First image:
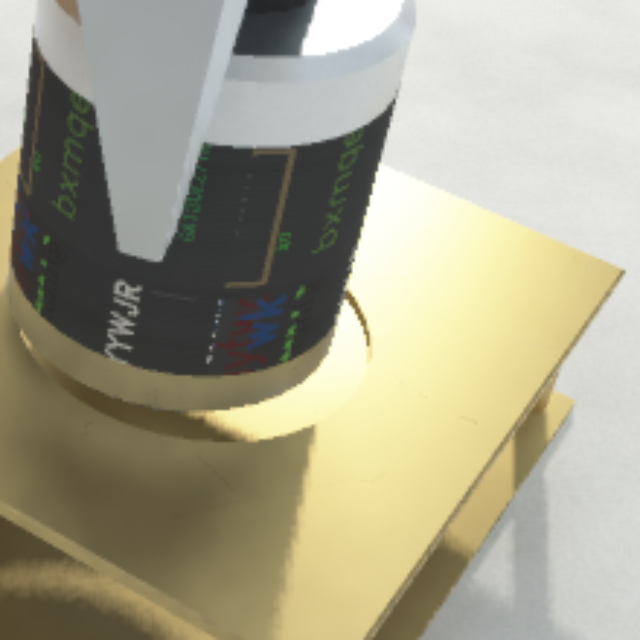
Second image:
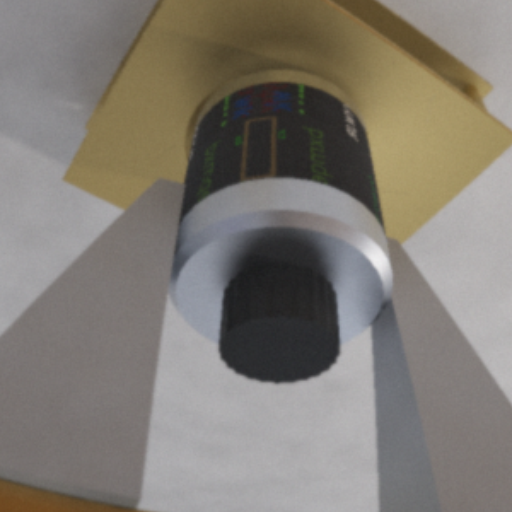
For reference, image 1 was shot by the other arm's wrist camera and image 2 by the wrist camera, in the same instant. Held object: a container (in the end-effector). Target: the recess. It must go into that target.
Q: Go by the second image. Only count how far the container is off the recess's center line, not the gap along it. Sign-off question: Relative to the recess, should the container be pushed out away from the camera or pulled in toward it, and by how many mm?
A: Out away from the camera, 3.2 mm
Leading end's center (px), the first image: (169, 309)
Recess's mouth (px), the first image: (193, 316)
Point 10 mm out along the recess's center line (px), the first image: (204, 257)
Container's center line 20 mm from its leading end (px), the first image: (191, 188)
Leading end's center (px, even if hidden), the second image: (280, 140)
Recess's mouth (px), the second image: (276, 150)
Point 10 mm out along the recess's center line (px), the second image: (276, 174)
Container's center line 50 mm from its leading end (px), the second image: (279, 293)
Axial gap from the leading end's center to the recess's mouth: 0.1 mm
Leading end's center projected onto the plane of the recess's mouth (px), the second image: (280, 140)
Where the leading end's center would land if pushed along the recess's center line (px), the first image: (169, 310)
